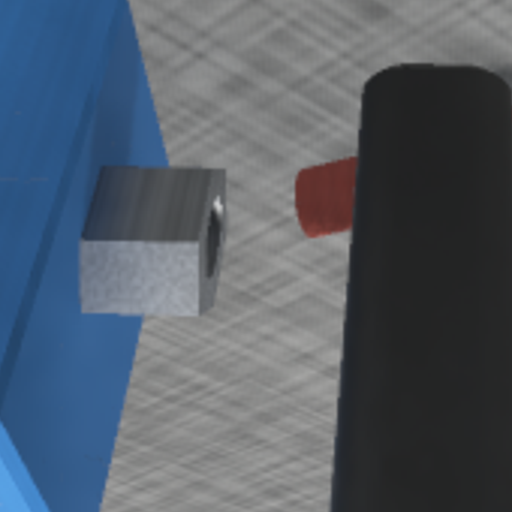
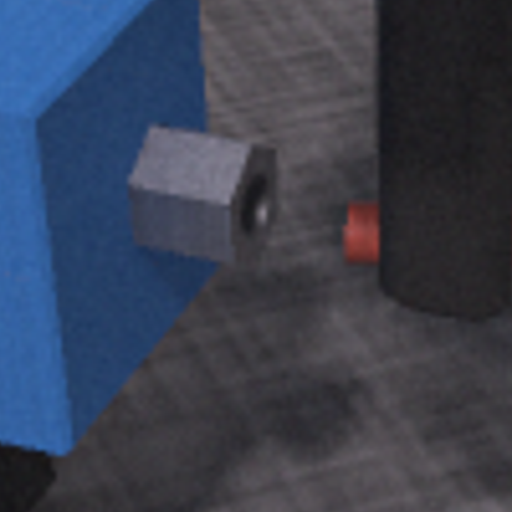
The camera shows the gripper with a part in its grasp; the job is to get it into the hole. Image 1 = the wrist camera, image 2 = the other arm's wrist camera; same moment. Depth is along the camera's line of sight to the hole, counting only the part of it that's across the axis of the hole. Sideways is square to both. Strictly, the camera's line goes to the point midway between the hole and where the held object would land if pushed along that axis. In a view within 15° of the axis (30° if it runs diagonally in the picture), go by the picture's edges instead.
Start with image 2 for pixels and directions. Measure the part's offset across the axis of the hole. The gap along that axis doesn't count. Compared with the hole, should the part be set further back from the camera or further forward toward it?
Further forward
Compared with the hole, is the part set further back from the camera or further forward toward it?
Further back
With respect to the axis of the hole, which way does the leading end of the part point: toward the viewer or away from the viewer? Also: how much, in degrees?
Toward, 19°
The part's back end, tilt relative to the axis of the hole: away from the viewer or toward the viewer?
Away
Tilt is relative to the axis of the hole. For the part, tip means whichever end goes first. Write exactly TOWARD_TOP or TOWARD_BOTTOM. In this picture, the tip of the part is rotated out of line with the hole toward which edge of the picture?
TOWARD_BOTTOM
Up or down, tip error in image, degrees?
Down 10°
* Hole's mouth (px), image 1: (213, 238)
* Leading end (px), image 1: (308, 202)
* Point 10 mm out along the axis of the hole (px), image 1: (305, 240)
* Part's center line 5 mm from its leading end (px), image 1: (349, 193)
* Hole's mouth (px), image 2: (255, 205)
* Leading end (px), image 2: (347, 232)
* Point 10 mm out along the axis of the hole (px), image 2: (336, 222)
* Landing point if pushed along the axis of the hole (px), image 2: (265, 215)
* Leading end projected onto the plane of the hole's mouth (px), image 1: (215, 200)
